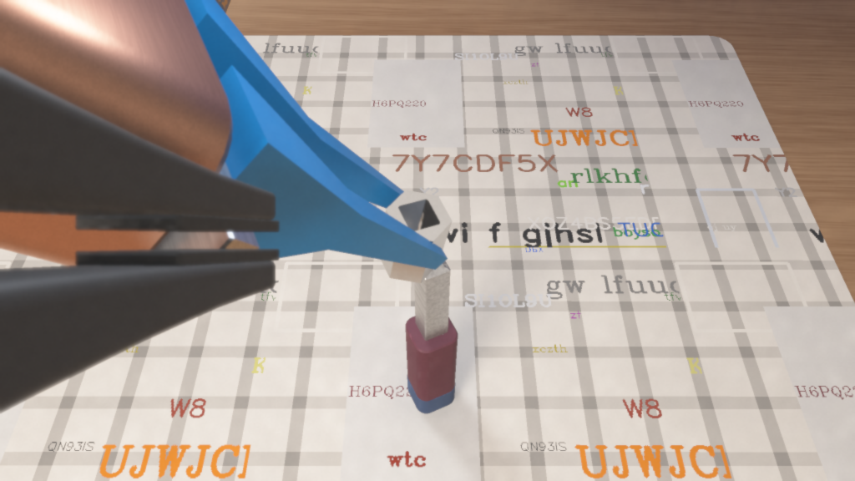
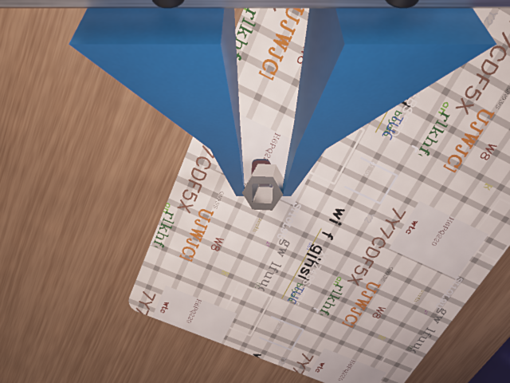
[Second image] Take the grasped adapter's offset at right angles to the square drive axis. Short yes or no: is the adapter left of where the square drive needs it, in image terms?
No
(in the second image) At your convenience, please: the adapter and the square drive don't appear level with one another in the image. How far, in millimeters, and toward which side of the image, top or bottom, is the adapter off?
Toward the top, 8.1 mm
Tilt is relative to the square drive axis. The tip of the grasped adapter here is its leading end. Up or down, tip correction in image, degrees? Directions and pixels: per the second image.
Down 6.7°
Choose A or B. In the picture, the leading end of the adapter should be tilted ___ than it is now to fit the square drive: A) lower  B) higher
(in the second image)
A
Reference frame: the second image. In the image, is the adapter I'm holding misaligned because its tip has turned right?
Yes
